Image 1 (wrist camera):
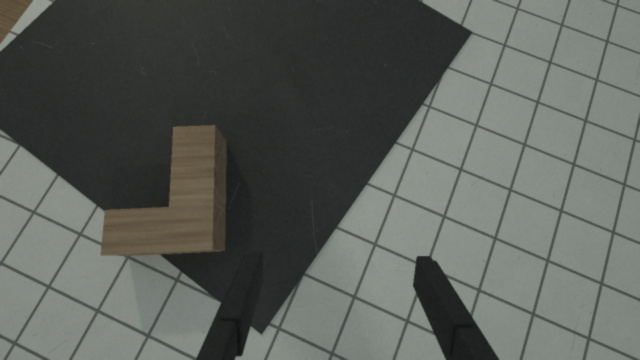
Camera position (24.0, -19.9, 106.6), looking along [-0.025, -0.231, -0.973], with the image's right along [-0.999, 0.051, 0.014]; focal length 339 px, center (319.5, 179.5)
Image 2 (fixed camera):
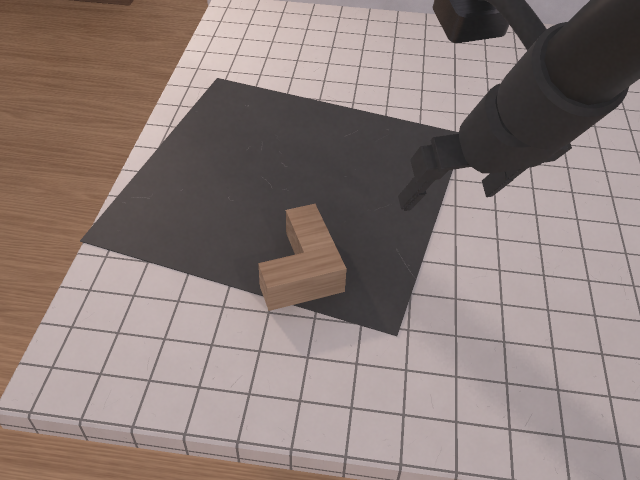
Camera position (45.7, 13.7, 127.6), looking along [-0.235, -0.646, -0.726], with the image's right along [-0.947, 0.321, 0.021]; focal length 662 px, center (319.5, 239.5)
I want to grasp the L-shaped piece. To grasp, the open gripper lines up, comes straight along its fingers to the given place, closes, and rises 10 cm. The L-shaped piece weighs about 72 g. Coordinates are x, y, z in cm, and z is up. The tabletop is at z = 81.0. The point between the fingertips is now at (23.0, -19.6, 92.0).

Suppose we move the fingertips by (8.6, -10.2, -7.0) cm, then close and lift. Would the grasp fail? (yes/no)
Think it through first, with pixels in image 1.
Open fingertips: (150, 117) and (243, 120)
Their height above the table: 4.0 cm
Way in: clear.
Between the pads: nothing. They close 0.6 cm short of it.
Answer: yes

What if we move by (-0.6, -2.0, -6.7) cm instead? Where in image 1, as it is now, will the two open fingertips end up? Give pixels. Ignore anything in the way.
(287, 231) and (388, 234)

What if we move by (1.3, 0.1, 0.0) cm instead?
(232, 270) and (384, 274)
